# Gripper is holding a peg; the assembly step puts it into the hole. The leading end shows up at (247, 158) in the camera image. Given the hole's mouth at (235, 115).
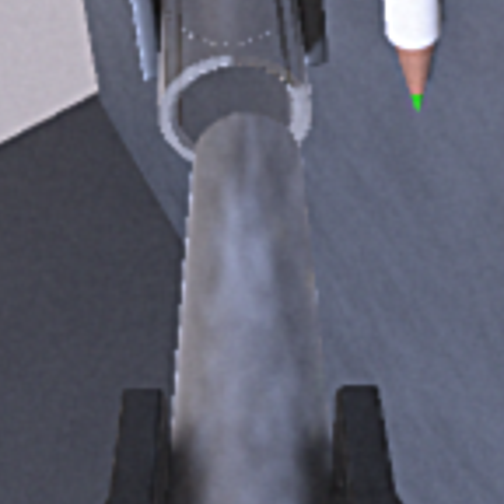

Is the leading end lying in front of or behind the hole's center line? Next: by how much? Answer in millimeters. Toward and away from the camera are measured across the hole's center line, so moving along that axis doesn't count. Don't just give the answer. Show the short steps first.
Leading end at (247, 158), hole at (235, 115)
Gap along the axis ≈ 12.4 mm
Pushed straight in, it lands at (244, 109)
Its miss has a component of 6.0 px toward the viewer
Scale that way ≈ 4.47 px/mm
Offset = 6.0 / 4.47 = 1.3 mm
Final answer: In front, 1.3 mm
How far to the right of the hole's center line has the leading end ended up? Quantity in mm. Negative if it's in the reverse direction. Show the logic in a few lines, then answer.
Leading end at (247, 158), hole at (235, 115)
Gap along the axis ≈ 12.4 mm
Pushed straight in, it lands at (244, 109)
Its miss has a component of 8.9 px to the right
Scale that way ≈ 5.9 px/mm
Offset = 8.9 / 5.9 = 1.5 mm
Final answer: 1.5
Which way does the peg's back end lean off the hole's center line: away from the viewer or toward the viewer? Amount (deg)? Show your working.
If it were straight, the peg would be seen about 43° from end-on
It's seen about 26° from end-on
Its back end leans 43 - 26 = 17° toward the viewer, so its leading end points away from the viewer
Final answer: Toward, 17 deg
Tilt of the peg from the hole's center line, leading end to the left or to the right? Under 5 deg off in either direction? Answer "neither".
neither
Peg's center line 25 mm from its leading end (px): (248, 234)
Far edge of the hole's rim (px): (238, 158)
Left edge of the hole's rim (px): (176, 118)
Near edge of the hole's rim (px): (232, 69)
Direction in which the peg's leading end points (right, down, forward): [-0.01, -0.34, 0.94]
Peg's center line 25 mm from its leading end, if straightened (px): (254, 274)
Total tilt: 17 deg
